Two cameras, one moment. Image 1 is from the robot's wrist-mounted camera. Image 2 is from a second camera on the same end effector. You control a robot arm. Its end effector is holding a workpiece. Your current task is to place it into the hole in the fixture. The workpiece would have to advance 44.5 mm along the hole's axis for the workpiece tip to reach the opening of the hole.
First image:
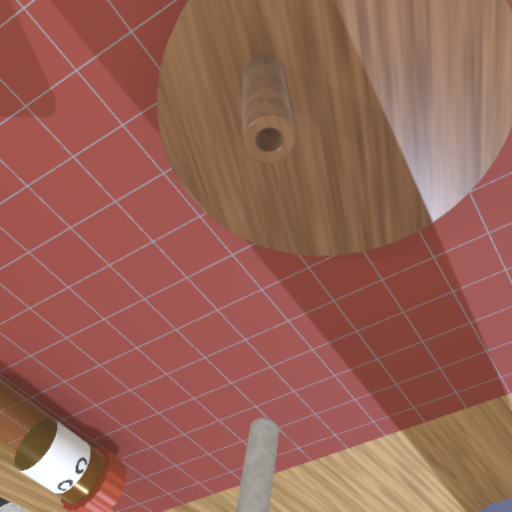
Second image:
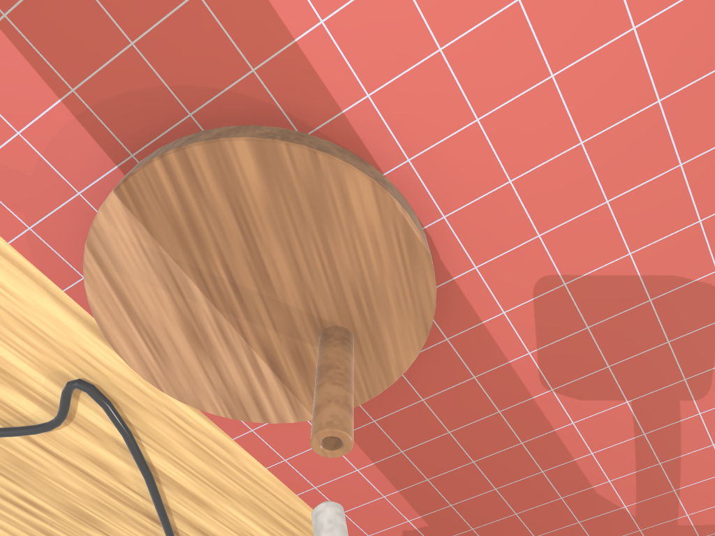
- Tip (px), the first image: (265, 423)
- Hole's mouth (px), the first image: (269, 140)
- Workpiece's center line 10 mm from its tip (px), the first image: (257, 475)
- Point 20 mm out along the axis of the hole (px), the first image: (274, 188)
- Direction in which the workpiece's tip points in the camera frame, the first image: [0.17, -0.57, 0.80]
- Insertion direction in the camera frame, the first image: [0.00, -0.55, 0.84]
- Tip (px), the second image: (326, 508)
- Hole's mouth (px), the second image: (331, 444)
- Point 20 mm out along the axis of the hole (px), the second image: (328, 511)
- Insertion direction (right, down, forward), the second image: [0.00, -0.55, 0.84]
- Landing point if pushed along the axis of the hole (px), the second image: (334, 337)
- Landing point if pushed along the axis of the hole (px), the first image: (259, 268)

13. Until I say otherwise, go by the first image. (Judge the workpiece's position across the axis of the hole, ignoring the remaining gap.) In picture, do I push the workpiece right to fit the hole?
Yes

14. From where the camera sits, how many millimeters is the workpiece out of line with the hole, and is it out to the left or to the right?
4.5 mm, to the left

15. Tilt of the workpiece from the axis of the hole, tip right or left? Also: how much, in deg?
10° right

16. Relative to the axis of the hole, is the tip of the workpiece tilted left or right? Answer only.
Right

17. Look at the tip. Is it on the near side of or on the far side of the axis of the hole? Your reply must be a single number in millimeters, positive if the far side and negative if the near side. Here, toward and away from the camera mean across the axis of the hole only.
37.8
